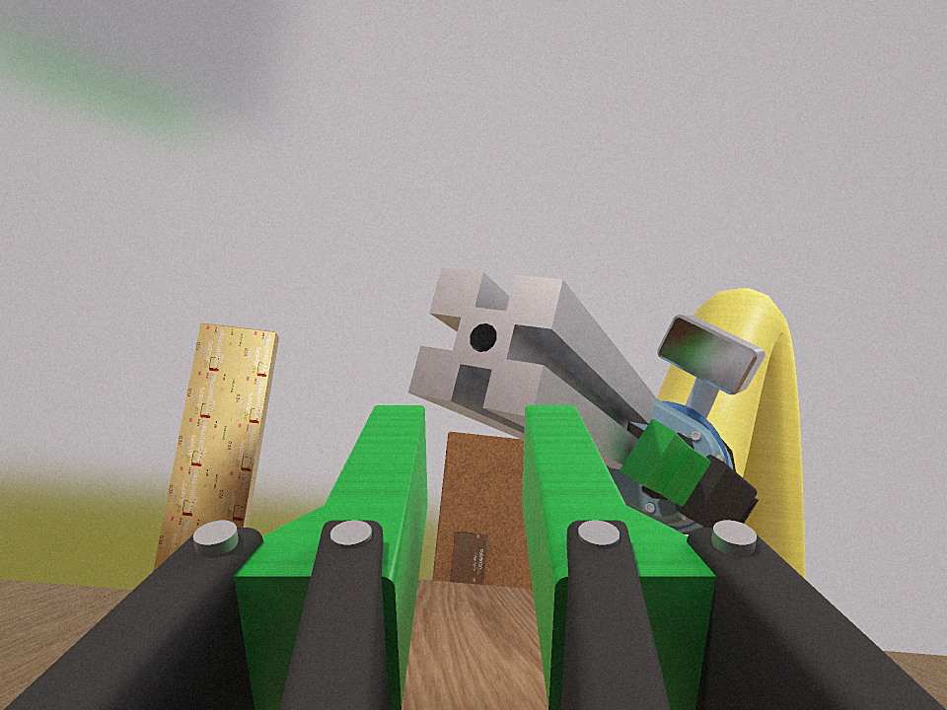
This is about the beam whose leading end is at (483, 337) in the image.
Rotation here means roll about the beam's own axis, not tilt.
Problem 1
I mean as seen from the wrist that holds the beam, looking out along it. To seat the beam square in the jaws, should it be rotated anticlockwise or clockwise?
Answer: anticlockwise

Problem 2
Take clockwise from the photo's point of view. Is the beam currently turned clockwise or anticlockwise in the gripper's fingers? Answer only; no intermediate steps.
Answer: anticlockwise

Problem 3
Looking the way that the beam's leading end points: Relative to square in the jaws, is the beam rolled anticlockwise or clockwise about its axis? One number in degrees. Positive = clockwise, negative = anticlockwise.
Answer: 21

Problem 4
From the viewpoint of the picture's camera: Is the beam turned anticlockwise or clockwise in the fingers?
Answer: anticlockwise
